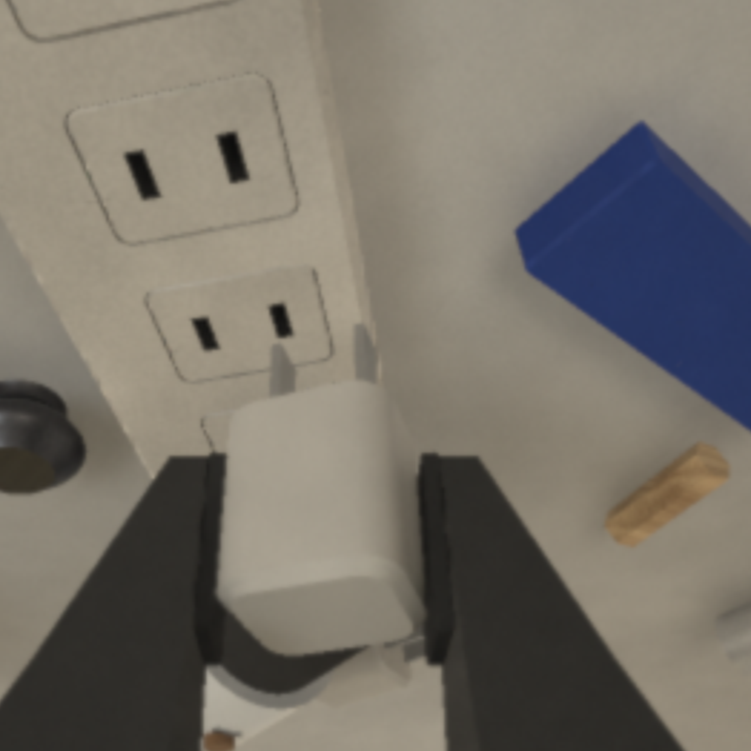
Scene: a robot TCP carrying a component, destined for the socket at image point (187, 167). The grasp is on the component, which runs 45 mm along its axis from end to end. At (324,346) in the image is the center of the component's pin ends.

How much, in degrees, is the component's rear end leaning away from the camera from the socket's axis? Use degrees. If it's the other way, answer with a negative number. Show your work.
Leading end at (324,346)
30 mm back along its center line: (324,515)
If it were straight, that would be at (338,513)
The difference has a component of 2.0 px away from the camera
At about 4.34 px/mm, that's 2.0 / 4.34 = 0.5 mm
Its rear end leans asin(0.5 / 30) = 1° that way, so its leading end points toward the camera
Answer: 1

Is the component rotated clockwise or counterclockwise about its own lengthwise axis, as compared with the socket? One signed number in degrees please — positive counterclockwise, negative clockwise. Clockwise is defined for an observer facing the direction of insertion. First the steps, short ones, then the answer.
Across its leading end, its midline runs from (279,357) to (369,335)
Matched to the socket, that would run from (277,351) to (371,340)
So it's rolled about 9° counterclockwise
Answer: 9

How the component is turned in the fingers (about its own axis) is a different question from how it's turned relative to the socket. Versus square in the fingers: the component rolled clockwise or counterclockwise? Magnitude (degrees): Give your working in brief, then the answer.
Across its leading end, its midline runs from (279,357) to (369,335)
Square in the fingers, that would run from (276,346) to (371,346)
So it's rolled about 19° counterclockwise
Answer: counterclockwise, 19°

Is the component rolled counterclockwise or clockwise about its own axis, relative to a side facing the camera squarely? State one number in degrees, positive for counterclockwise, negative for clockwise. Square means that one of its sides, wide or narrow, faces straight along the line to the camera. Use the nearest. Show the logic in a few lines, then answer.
Across its leading end, its midline runs from (279,357) to (369,335)
Square to the camera, that would run from (276,346) to (371,346)
So it's rolled about 19° counterclockwise
Answer: 19

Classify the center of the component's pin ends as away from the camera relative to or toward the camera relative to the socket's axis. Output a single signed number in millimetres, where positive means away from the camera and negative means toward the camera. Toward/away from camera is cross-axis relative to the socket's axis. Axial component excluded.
21.6

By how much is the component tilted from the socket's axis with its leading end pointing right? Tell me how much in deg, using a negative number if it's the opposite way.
4

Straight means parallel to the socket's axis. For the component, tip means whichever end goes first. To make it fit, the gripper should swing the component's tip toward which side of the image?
Left

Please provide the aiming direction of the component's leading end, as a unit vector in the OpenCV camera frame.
[0.00, -0.83, 0.56]

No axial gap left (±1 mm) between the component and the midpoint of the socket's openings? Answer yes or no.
no

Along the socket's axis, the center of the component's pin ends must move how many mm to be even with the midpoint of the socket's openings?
12.8 mm

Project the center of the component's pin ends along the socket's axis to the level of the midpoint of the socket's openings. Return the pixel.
(318,287)

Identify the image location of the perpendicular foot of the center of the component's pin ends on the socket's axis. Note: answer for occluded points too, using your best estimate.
(185,227)

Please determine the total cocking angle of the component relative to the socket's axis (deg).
4°
